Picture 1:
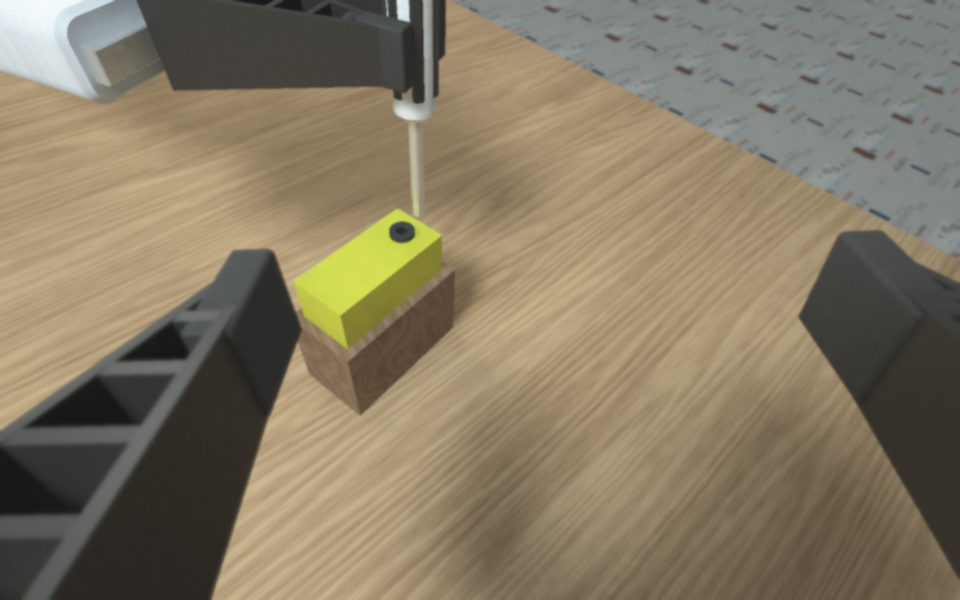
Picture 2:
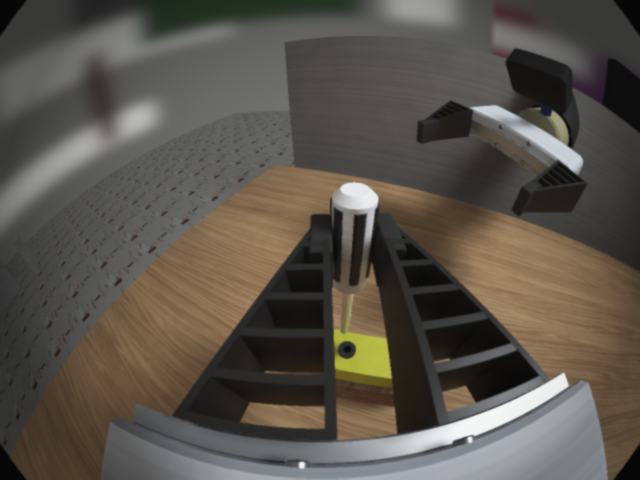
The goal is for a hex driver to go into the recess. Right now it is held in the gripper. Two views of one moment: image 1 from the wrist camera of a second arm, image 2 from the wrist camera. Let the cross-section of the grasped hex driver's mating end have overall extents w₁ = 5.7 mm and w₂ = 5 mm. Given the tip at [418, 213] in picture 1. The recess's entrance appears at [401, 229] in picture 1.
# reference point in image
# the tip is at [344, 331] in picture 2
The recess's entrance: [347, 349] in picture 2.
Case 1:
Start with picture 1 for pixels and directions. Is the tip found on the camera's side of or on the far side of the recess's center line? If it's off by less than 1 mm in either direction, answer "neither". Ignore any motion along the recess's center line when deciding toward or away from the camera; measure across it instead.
camera's side
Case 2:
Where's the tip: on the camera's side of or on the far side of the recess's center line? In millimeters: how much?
camera's side, 2.3 mm
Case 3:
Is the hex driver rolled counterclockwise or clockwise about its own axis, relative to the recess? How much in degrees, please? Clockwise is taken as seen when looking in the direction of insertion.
Unclear from this view: somewhere between 6 deg clockwise and 23 deg counterclockwise. A closer look or another angle would help.
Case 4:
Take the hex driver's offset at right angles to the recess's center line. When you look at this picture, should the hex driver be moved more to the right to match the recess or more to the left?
left
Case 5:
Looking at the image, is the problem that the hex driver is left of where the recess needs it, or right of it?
It's right of it.
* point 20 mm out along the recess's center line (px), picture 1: [399, 196]
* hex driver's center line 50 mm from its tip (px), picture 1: [415, 113]
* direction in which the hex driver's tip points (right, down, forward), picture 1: [-0.06, 0.64, 0.76]
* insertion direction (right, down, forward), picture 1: [-0.06, 0.65, 0.76]
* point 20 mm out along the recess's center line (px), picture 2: [349, 336]
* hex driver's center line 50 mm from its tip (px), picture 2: [348, 283]
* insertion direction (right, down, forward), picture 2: [0.04, 0.76, 0.65]
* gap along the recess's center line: 11.3 mm
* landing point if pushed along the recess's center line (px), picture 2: [343, 338]
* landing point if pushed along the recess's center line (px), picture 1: [419, 232]
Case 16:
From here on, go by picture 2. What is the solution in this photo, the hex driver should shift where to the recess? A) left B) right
B
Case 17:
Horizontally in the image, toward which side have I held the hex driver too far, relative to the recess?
The left.
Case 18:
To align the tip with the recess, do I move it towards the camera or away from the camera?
towards
